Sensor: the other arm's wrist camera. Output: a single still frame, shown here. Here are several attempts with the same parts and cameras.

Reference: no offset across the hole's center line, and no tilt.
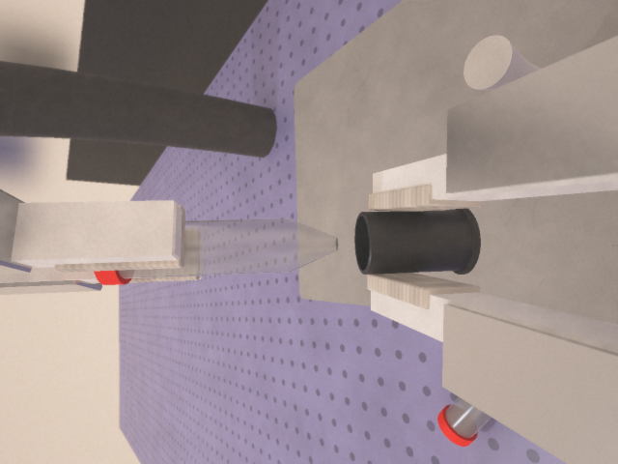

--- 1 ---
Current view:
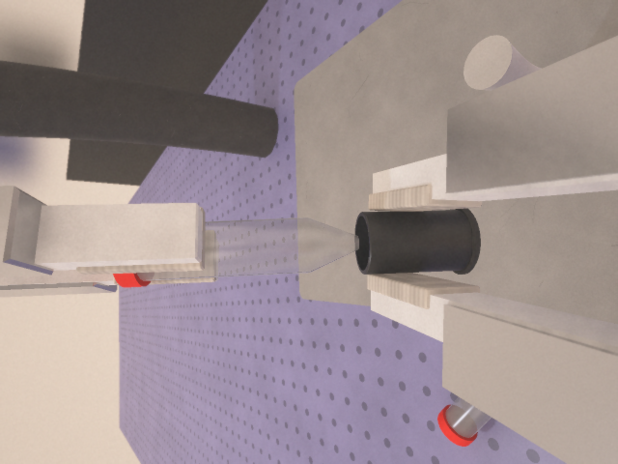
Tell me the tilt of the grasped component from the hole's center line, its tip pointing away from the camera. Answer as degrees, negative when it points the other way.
-4
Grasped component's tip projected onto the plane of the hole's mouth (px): [366, 242]
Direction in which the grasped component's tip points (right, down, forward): [1.00, -0.04, 0.05]

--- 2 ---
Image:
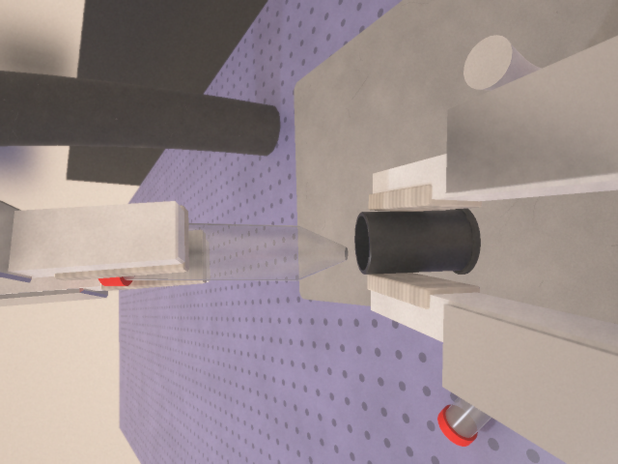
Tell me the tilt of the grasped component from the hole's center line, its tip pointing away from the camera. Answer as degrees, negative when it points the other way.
2
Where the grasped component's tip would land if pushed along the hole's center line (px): [364, 253]
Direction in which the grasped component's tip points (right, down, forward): [0.99, 0.02, 0.14]

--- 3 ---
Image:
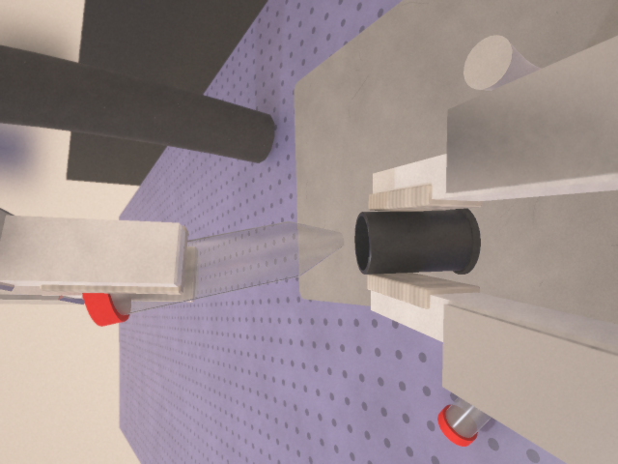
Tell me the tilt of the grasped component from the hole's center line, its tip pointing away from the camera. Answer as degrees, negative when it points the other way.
4
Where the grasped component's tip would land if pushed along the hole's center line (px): [366, 238]
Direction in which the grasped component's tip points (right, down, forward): [0.96, -0.19, 0.19]

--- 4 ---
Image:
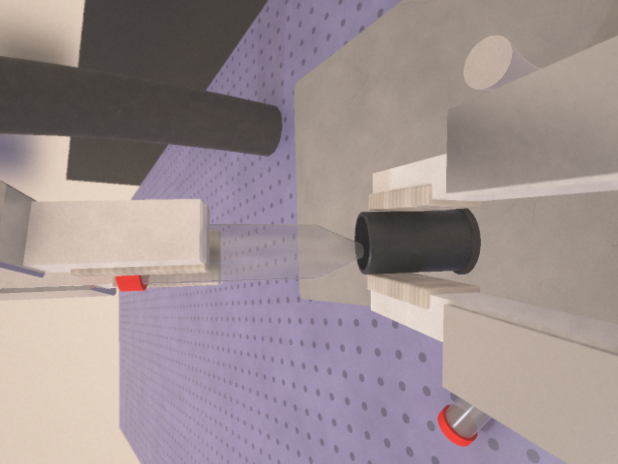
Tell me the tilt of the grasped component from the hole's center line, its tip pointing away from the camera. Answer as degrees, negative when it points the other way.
8
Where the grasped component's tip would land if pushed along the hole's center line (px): [362, 250]
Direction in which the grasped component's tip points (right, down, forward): [0.97, 0.00, 0.24]

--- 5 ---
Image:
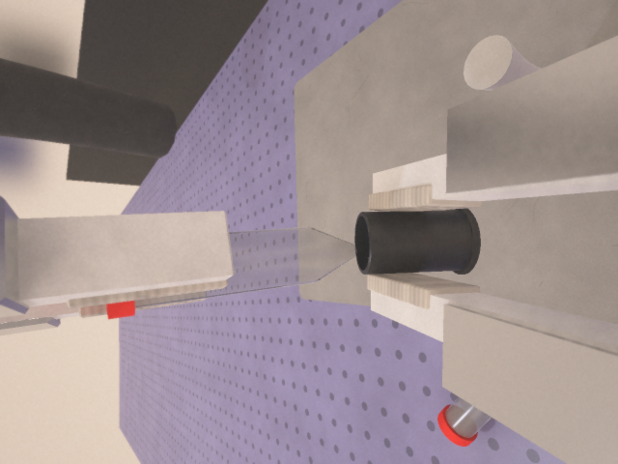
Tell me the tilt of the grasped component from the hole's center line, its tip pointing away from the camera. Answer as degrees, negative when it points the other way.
21
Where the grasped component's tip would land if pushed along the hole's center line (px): [362, 250]
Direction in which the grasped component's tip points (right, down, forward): [0.89, -0.06, 0.46]

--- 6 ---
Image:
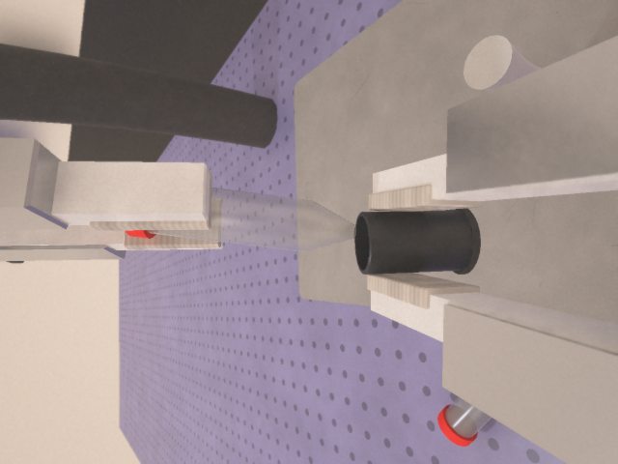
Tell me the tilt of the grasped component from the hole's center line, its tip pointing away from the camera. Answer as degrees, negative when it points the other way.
-3
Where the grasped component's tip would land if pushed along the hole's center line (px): [360, 231]
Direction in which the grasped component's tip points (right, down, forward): [0.99, 0.12, 0.06]

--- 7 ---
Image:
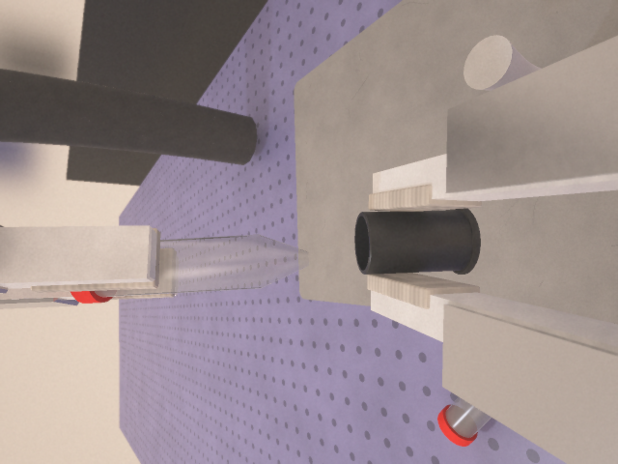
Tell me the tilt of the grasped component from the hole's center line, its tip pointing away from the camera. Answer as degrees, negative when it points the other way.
-8
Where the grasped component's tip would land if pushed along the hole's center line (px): [363, 256]
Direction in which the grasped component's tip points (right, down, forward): [1.00, -0.06, -0.02]
